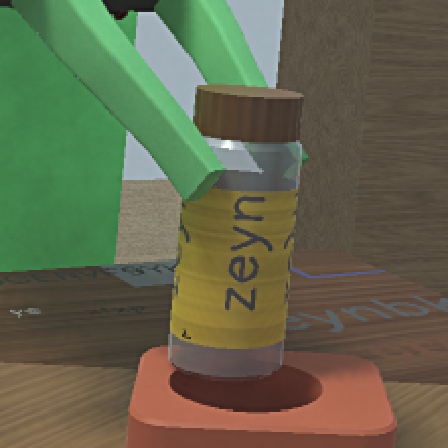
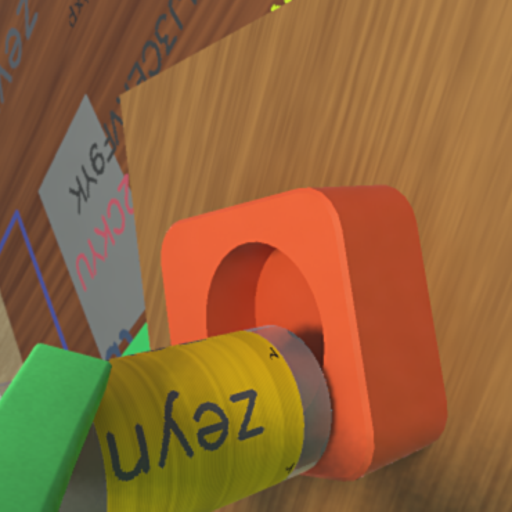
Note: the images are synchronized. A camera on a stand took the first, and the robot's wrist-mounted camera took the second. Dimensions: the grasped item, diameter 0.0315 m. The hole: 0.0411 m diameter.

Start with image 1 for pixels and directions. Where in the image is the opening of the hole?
(246,383)
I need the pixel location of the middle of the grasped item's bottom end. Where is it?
(224,364)
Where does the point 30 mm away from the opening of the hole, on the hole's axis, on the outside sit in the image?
(257,272)
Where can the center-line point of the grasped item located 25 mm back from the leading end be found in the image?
(233,275)
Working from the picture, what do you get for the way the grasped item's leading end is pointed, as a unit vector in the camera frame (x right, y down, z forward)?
[-0.09, 1.00, 0.01]
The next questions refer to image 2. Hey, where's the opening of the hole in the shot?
(259,332)
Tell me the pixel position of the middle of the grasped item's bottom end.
(285,396)
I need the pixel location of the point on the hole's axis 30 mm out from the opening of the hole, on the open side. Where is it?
(144,357)
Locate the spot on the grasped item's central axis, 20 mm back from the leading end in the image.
(211,419)
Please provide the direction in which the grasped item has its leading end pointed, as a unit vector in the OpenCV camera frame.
[0.72, -0.02, 0.70]
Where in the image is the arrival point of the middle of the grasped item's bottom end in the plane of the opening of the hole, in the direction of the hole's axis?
(286,395)
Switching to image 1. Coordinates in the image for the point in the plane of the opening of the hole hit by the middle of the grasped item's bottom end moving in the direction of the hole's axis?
(224,365)
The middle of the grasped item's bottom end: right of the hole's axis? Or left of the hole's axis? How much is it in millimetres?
6.4 mm left
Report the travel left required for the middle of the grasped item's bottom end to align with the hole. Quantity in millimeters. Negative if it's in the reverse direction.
-6.4
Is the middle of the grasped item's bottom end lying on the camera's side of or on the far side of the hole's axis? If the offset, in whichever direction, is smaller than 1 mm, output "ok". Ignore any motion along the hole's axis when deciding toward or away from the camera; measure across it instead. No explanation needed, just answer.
Far side
